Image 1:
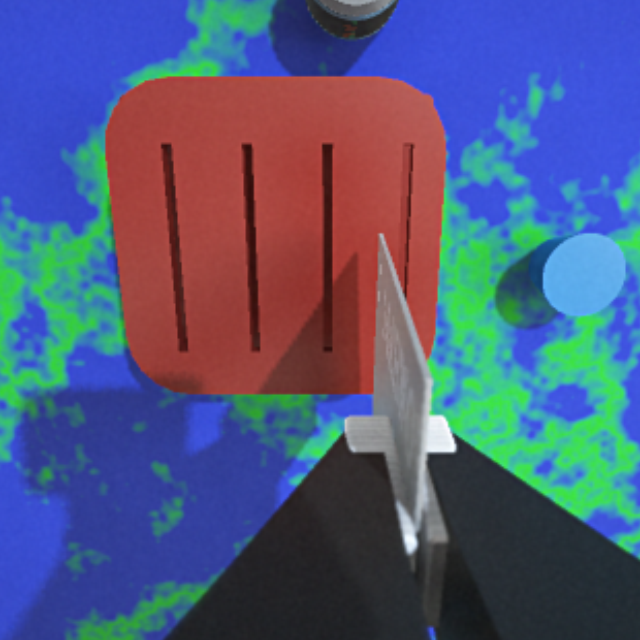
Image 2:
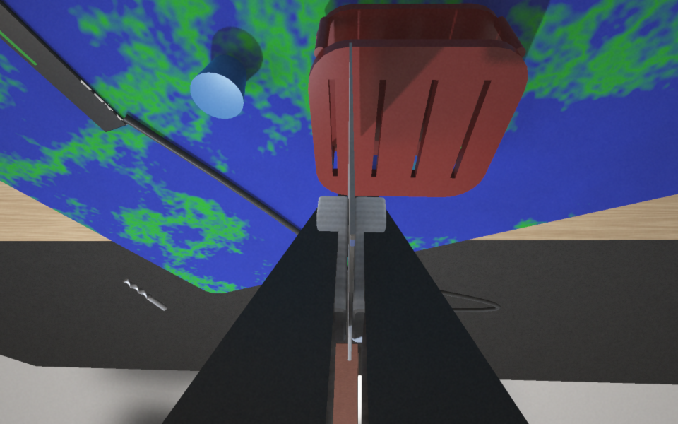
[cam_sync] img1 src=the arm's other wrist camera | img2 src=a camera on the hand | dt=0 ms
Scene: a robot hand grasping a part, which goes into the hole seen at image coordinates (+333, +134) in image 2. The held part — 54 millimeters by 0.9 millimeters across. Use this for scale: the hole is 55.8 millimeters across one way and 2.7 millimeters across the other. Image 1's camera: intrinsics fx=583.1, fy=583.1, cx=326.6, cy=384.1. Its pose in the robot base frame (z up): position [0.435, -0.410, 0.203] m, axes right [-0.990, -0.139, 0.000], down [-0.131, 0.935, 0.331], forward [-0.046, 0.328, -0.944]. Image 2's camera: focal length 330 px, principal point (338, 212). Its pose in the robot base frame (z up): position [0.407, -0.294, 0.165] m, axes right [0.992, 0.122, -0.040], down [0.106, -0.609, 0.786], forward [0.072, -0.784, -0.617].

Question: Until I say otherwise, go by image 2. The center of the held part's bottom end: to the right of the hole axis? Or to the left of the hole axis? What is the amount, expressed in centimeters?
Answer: right, 0.7 cm
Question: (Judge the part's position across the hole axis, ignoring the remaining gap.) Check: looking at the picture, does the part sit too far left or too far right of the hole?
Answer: Too far right
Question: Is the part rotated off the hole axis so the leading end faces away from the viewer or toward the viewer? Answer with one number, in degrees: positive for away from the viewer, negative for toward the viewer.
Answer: 6
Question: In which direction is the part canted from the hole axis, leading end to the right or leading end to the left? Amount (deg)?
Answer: left, 1°
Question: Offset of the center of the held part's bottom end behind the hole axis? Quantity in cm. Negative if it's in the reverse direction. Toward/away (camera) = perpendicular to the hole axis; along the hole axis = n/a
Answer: -2.0
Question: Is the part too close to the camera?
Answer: Yes.
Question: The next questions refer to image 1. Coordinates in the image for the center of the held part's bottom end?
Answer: (376, 335)
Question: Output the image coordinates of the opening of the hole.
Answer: (403, 254)
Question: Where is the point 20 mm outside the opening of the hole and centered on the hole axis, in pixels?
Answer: (413, 263)
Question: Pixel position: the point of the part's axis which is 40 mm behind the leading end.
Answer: (388, 405)
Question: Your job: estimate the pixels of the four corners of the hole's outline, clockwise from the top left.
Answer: (403, 143), (413, 143), (404, 352), (394, 352)
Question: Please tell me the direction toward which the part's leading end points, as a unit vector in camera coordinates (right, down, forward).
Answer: [0.02, -0.43, 0.90]
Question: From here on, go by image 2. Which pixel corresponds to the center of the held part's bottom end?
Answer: (349, 114)
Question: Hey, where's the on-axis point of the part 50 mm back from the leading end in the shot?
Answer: (350, 200)
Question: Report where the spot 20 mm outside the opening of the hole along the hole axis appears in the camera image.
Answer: (331, 164)
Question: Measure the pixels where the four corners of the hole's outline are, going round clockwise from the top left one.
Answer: (328, 79), (334, 79), (337, 176), (332, 176)
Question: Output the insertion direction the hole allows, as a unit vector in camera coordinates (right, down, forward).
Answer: [0.04, -0.79, 0.62]
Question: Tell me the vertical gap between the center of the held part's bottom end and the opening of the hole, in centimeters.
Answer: 1.2 cm
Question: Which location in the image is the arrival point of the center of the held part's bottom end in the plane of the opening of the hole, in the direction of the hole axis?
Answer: (350, 97)
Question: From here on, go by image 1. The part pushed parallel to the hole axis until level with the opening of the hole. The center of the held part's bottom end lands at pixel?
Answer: (373, 325)
